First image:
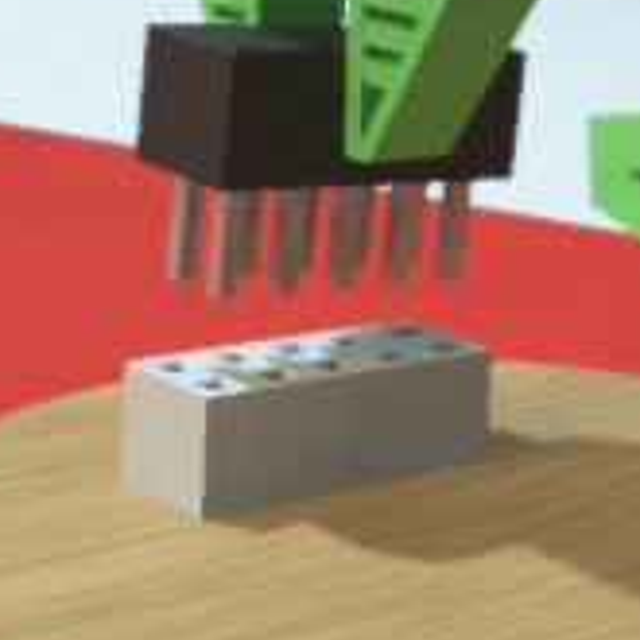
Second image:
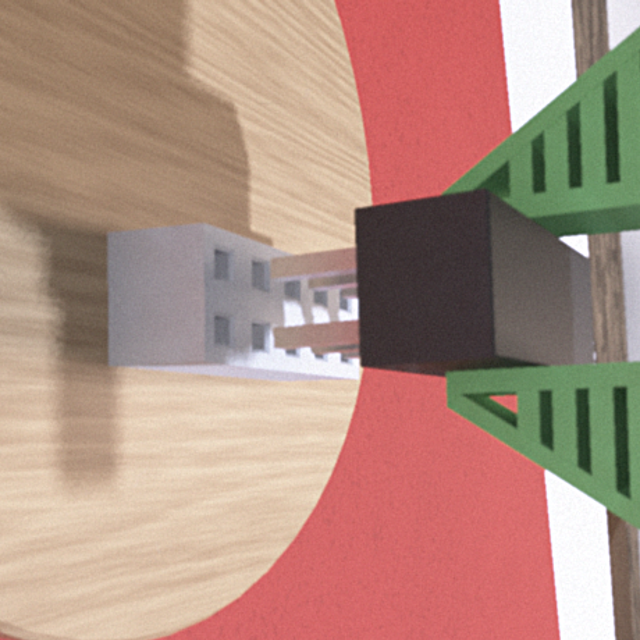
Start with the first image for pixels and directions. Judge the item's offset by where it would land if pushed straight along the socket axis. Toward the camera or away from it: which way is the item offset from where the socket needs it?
Away

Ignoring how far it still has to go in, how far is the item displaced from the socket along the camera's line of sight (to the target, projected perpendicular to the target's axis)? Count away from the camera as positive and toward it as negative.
+2 mm

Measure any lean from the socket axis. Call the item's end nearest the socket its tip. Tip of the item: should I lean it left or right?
Right.

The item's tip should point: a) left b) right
b
